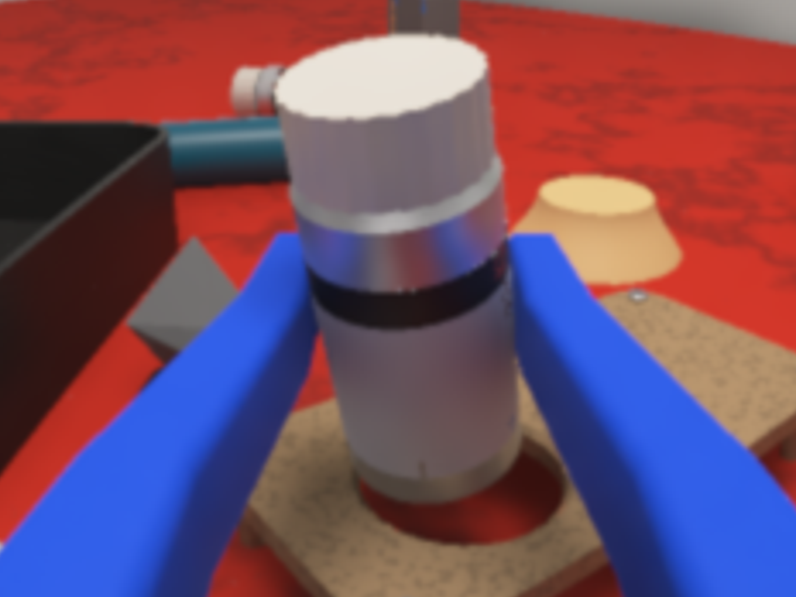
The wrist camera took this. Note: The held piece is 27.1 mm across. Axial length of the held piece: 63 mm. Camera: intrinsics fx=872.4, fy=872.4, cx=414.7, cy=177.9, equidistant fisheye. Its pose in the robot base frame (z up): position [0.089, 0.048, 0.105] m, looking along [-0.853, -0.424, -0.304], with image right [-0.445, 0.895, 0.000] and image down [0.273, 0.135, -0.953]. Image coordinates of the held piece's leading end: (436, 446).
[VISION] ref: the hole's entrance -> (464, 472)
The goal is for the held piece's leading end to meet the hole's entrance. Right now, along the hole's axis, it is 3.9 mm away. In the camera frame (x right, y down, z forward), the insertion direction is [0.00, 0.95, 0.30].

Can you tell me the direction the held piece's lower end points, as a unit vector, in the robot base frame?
[-0.22, 0.02, -0.98]

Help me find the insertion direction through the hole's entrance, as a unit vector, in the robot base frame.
[0.00, 0.00, -1.00]

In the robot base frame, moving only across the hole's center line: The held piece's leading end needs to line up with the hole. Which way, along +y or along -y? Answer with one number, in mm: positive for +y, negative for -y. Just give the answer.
5

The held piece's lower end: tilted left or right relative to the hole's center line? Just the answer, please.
Right

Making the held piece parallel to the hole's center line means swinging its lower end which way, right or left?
Left

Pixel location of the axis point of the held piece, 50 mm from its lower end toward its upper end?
(394, 167)

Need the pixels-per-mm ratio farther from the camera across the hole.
3.7

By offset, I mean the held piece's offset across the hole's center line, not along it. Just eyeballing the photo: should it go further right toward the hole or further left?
It should go further right.

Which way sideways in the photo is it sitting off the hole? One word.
left

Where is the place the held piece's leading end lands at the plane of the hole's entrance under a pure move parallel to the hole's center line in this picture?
(435, 466)

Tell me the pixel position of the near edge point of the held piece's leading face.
(435, 501)

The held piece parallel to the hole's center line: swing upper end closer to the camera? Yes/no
No

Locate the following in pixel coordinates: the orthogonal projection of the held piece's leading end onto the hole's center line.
(464, 453)

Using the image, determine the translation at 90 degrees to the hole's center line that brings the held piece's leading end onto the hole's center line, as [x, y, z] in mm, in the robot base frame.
[-0.3, 4.9, 0.0]
